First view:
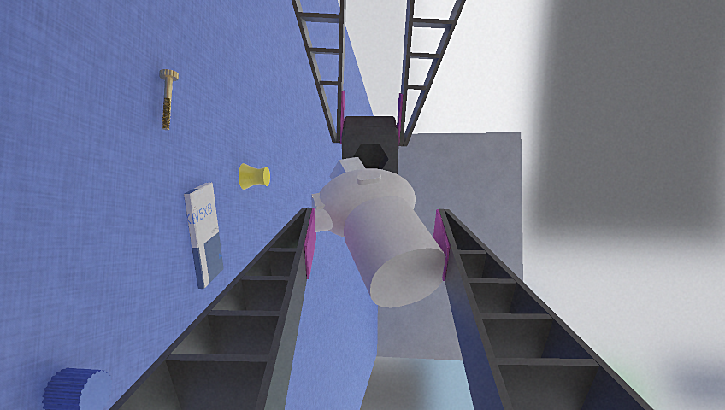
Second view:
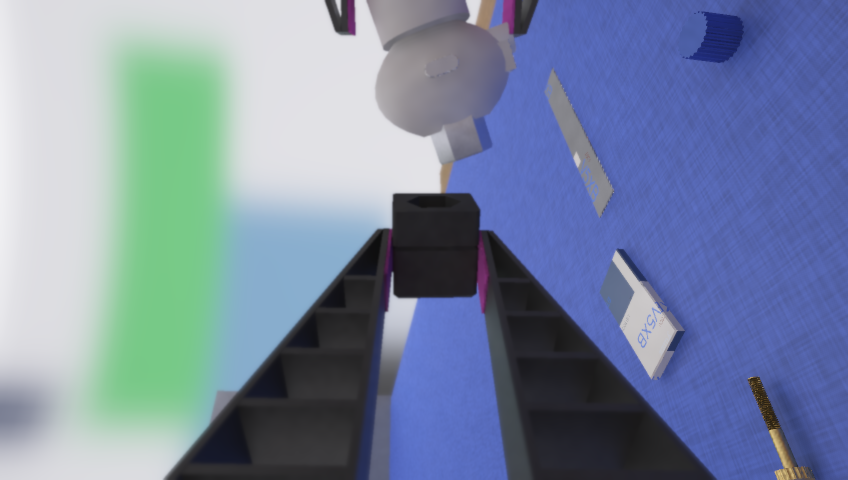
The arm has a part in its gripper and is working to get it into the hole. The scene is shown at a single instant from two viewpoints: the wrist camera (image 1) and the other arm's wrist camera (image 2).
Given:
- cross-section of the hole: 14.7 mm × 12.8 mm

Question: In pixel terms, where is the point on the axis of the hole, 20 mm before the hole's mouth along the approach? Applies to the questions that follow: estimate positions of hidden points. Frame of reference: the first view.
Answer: [370, 182]

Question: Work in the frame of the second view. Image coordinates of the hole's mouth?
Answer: [433, 201]

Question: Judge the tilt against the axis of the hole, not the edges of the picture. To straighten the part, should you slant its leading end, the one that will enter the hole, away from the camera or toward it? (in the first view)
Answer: away

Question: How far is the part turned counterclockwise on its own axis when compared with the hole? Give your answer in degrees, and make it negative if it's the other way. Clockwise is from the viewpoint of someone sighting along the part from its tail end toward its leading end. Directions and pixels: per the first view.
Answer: -1

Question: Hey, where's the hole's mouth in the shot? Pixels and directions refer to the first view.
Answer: [370, 159]

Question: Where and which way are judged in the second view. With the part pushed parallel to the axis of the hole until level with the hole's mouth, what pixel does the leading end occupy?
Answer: [465, 201]

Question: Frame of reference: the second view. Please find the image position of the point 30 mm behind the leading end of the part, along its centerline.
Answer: [428, 40]

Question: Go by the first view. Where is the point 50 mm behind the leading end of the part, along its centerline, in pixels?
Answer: [401, 264]

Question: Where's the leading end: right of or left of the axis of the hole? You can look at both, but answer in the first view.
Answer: left

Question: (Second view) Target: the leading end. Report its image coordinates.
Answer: [466, 156]

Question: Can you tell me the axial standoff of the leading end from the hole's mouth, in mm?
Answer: 12 mm

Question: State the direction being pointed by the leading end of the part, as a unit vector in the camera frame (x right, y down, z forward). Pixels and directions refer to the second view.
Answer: [0.33, 0.92, 0.19]

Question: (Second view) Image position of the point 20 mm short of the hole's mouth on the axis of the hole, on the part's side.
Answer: [435, 124]

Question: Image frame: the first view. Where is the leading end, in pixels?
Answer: [347, 172]

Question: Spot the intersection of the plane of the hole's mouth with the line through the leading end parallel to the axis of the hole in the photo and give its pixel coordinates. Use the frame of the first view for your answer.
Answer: [349, 158]

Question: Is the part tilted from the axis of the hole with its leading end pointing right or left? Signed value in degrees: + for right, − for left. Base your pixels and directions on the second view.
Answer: 20

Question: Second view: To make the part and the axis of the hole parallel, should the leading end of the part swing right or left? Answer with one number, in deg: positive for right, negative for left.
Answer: -20
